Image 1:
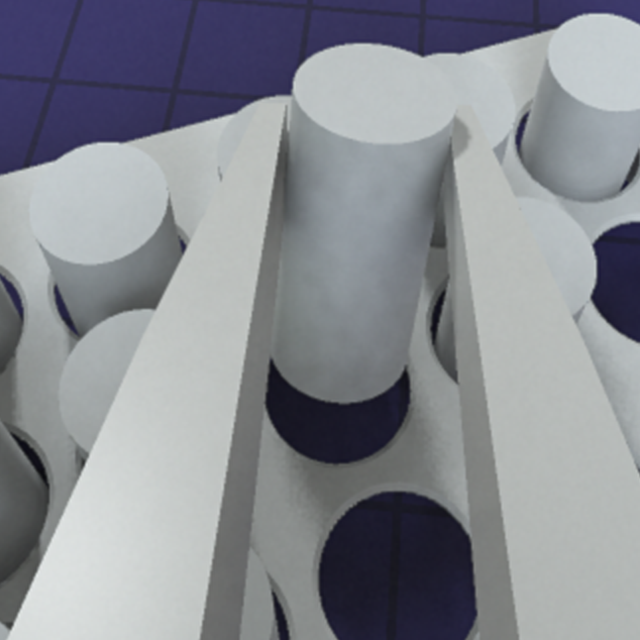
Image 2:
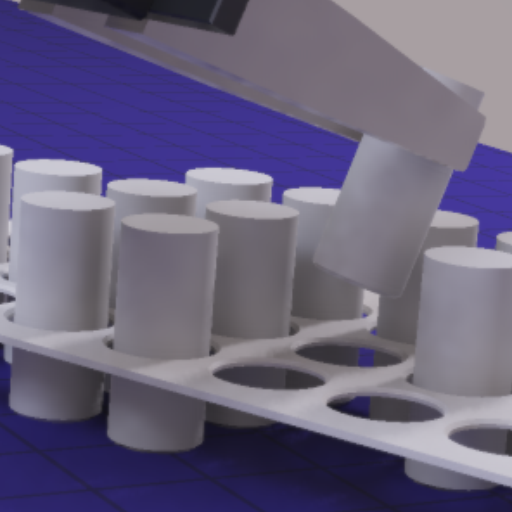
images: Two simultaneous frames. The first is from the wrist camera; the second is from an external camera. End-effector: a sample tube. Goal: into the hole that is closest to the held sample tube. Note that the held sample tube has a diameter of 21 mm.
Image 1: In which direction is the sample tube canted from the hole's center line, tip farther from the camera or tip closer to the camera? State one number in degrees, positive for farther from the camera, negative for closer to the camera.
-18.7
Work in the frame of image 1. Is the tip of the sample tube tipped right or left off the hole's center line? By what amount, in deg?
left, 3.9 degrees
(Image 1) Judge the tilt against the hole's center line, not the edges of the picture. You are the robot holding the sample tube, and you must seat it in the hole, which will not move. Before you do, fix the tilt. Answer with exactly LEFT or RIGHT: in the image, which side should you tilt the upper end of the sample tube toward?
LEFT
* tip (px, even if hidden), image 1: (338, 347)
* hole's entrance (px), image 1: (337, 384)
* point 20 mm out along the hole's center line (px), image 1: (339, 336)
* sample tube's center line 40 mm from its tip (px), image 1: (368, 143)
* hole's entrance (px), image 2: (349, 351)
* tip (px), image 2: (355, 281)
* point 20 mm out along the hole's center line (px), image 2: (356, 263)
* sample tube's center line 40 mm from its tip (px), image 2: (424, 112)
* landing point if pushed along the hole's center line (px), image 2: (349, 351)
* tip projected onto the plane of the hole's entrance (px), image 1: (336, 384)
